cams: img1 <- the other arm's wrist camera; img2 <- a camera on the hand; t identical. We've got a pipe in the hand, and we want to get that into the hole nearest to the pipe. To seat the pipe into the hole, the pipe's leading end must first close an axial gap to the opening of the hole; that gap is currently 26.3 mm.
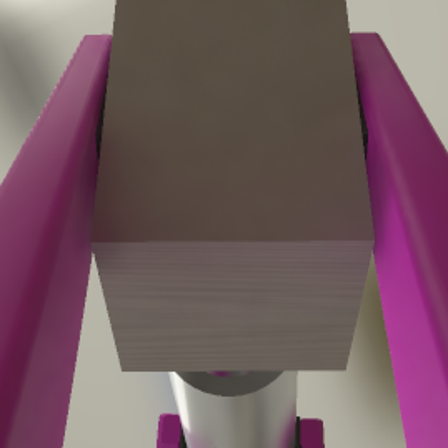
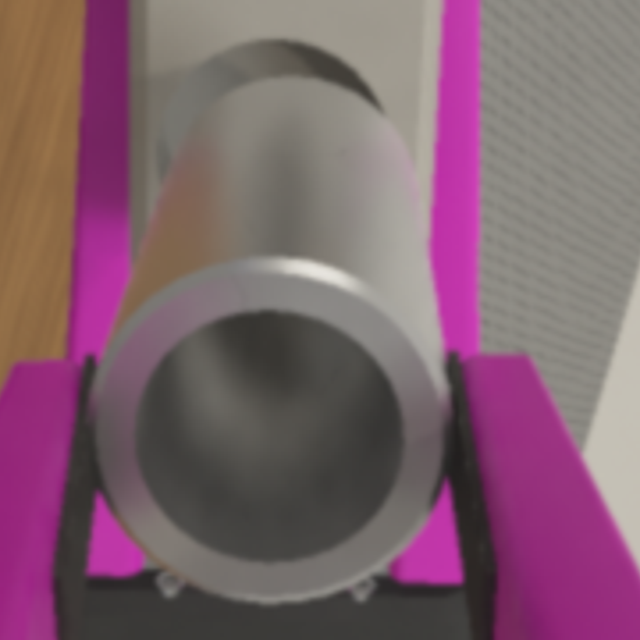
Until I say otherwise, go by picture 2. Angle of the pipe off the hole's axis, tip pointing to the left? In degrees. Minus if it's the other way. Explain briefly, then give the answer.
Tip at [290, 203]
50 mm back along its center line: [279, 328]
If it were straight, that would be at [297, 339]
The difference has a component of 18.7 px to the left
At about 10.28 px/mm, that's 18.7 / 10.28 = 1.8 mm
Its back end leans asin(1.8 / 50) = 2° that way, so its tip points to the right
Answer: -2

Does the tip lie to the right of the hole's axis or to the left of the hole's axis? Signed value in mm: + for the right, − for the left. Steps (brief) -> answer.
Tip at [290, 203], hole at [273, 156]
Gap along the axis ≈ 26.3 mm
Pushed straight in, it lands at [288, 151]
Its miss has a component of 14.6 px to the right
Scale that way ≈ 7.53 px/mm
Offset = 14.6 / 7.53 = 1.9 mm
Answer: 1.9

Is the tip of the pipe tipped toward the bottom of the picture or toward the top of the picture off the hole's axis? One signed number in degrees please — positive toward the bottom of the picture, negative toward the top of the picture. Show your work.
Tip at [290, 203]
50 mm back along its center line: [279, 328]
If it were straight, that would be at [297, 339]
The difference has a component of 10.4 px toward the top of the picture
At about 9.74 px/mm, that's 10.4 / 9.74 = 1.1 mm
Its back end leans asin(1.1 / 50) = 1° that way, so its tip points toward the bottom of the picture
Answer: 1

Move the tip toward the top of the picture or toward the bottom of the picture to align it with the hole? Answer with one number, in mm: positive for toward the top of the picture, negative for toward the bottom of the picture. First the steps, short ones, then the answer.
Tip at [290, 203], hole at [273, 156]
Gap along the axis ≈ 26.3 mm
Pushed straight in, it lands at [288, 151]
Its miss has a component of 5.3 px toward the top of the picture
Scale that way ≈ 7.37 px/mm
Offset = 5.3 / 7.37 = 0.7 mm
Answer: -0.7
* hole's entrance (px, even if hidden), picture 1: [238, 273]
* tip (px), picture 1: [229, 326]
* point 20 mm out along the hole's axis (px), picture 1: [238, 317]
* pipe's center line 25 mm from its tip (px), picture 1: [233, 369]
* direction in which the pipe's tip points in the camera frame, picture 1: [-0.05, -0.64, -0.77]
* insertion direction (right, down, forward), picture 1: [-0.02, -0.65, -0.76]
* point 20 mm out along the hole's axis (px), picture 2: [274, 195]
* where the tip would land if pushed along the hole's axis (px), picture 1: [228, 270]

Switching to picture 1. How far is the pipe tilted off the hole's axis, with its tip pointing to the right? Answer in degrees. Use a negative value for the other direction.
-2

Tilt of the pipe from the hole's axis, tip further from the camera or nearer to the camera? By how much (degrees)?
nearer, 1°
